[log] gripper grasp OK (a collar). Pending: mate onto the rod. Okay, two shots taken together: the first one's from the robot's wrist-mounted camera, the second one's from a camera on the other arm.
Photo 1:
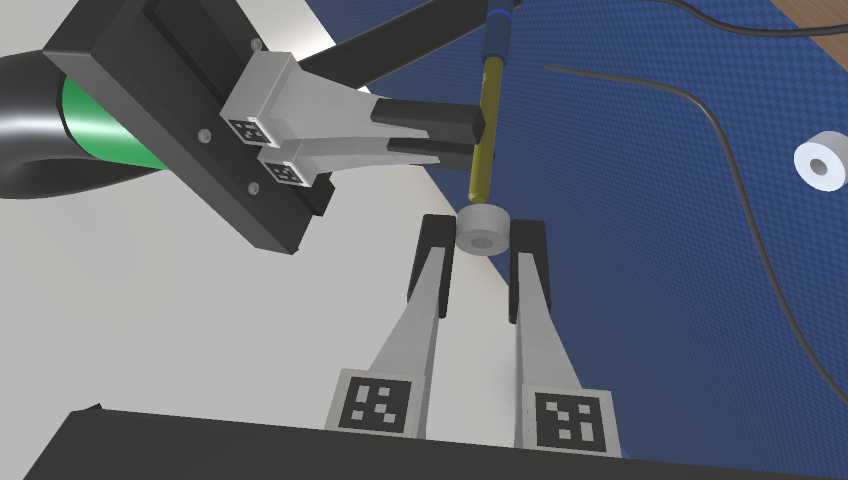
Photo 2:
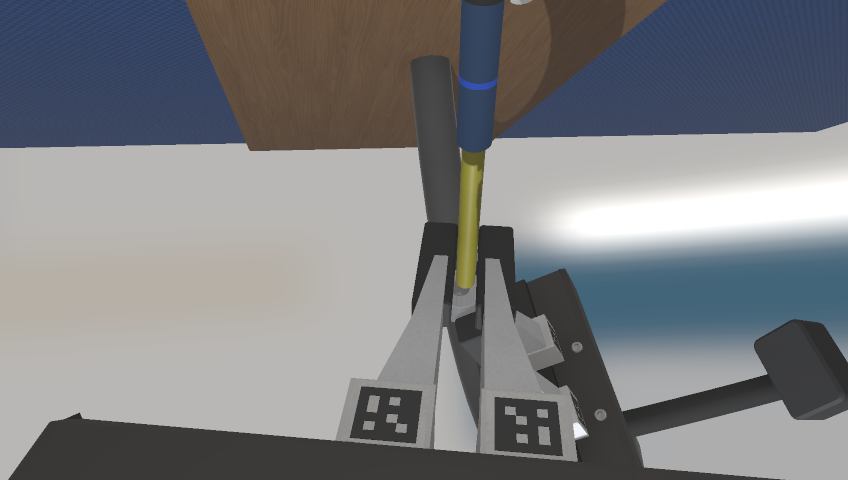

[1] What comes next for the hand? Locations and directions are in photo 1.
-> Tilt the collar's rear end 2 degrees to the left and 2 degrees further from the camera, pivoting on its leading end. Move the collar 2.3 mm to the left and 1.2 mm nearer to the camera. Then guide it straight on.
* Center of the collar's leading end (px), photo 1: x=483, y=217
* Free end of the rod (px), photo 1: x=478, y=200
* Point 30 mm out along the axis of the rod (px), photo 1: x=467, y=288
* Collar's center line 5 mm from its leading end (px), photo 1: x=482, y=231
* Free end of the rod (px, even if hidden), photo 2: x=465, y=283
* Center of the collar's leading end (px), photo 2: x=459, y=287
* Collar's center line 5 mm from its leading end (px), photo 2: x=459, y=296
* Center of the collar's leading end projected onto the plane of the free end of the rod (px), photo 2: x=460, y=278
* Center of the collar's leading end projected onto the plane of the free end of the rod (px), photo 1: x=485, y=203
